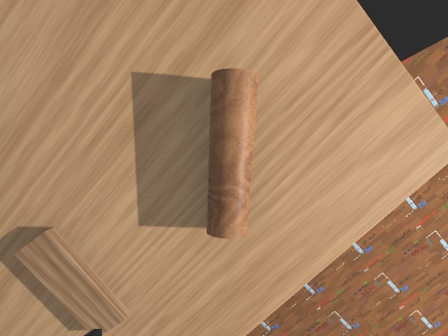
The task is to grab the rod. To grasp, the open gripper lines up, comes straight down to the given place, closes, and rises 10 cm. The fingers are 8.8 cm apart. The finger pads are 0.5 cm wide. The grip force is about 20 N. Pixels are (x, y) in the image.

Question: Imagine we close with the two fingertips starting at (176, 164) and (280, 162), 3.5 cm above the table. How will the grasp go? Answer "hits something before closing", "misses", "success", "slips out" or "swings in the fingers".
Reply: slips out
